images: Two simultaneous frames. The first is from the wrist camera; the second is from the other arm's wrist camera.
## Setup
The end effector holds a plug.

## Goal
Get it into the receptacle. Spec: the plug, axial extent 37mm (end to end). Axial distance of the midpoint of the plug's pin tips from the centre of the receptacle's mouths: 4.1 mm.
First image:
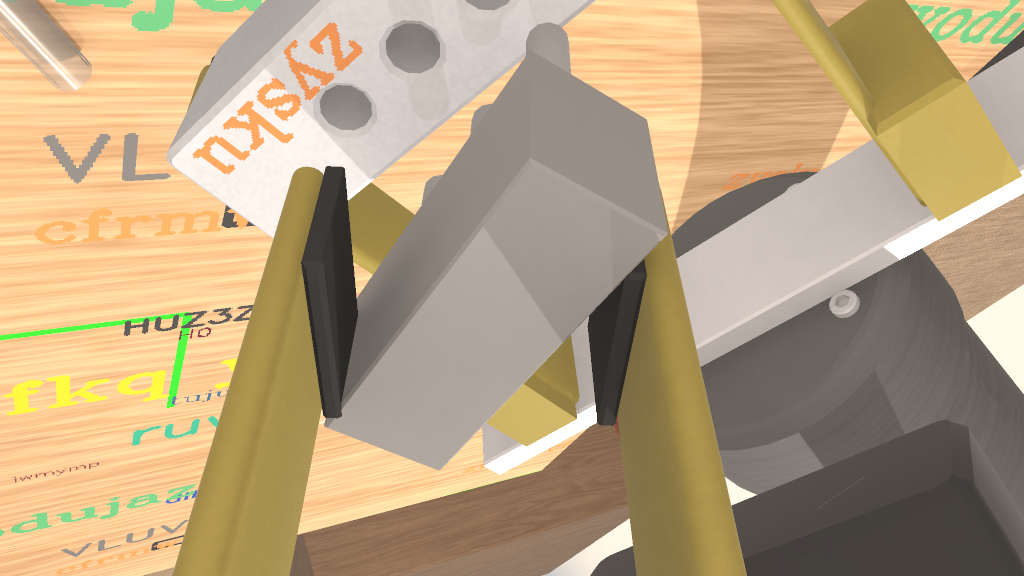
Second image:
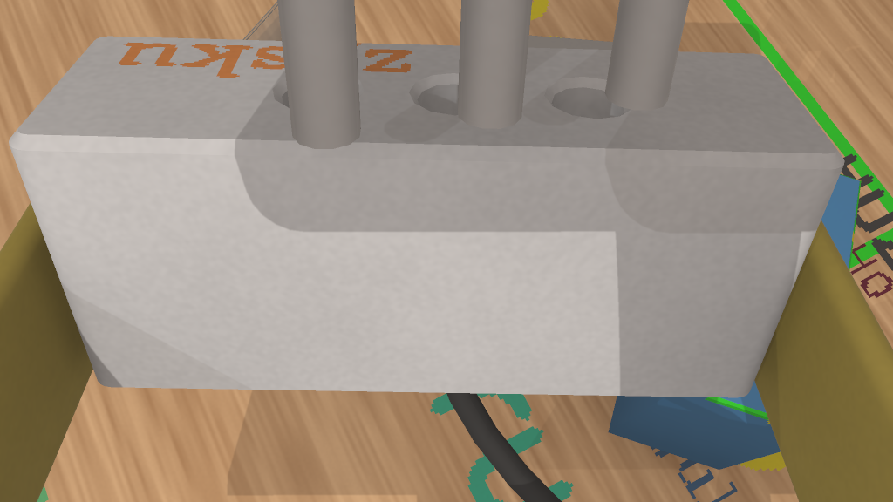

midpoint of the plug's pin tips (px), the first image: [491, 121]
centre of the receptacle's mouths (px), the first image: [412, 51]
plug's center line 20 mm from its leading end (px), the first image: [485, 223]
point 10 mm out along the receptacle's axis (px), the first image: [405, 95]
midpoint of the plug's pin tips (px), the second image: [489, 113]
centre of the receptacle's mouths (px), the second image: [454, 93]
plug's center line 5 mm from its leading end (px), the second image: [493, 48]
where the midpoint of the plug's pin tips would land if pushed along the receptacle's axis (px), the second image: [485, 161]
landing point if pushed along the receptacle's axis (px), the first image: [492, 103]

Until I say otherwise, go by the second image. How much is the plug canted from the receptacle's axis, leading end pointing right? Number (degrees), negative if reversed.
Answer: +0.5

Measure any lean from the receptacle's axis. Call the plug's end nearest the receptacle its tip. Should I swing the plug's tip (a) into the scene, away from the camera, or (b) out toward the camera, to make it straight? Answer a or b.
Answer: a

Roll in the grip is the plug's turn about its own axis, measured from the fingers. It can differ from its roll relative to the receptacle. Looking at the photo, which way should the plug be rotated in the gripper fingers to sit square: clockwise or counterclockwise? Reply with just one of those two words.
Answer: counterclockwise

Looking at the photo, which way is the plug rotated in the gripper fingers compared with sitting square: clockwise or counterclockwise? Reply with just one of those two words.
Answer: clockwise

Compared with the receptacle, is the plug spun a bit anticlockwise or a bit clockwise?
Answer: anticlockwise

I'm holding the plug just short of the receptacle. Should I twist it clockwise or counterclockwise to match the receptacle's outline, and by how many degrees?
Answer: Clockwise, 16.1 degrees.

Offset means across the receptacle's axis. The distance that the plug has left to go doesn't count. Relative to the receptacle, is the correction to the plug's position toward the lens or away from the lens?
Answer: Away from the lens

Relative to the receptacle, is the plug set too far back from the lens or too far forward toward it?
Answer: Too far forward toward the lens, 11 mm.

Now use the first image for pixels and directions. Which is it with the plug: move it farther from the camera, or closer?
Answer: Move it closer to the camera, 6 mm.

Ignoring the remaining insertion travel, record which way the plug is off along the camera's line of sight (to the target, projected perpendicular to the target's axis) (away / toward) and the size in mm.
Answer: Away, 6 mm
